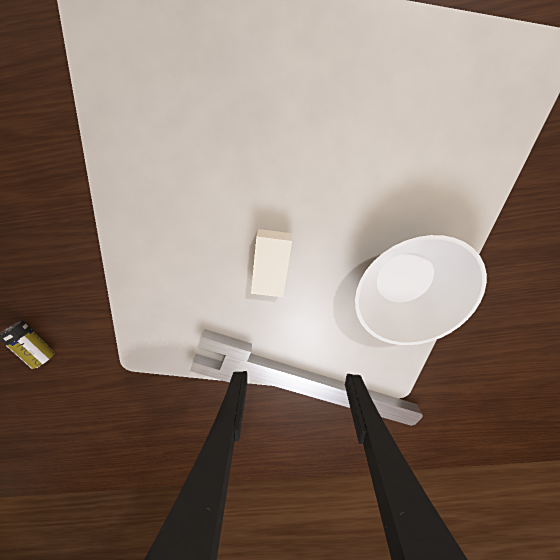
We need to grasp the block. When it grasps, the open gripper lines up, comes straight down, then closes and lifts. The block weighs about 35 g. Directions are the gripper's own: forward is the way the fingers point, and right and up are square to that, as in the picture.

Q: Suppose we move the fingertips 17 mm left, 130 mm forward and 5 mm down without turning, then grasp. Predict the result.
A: The fingers miss it, and close on air.

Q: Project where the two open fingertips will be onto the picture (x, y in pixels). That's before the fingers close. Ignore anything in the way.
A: (244, 271) and (298, 272)

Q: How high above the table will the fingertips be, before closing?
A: 23 mm

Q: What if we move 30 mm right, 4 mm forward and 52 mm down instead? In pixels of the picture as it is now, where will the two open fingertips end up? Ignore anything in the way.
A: (299, 435) and (381, 437)

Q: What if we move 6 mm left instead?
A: (236, 376) and (334, 378)

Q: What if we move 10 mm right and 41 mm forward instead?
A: (269, 327) and (348, 329)

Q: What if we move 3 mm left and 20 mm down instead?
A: (242, 402) and (334, 404)
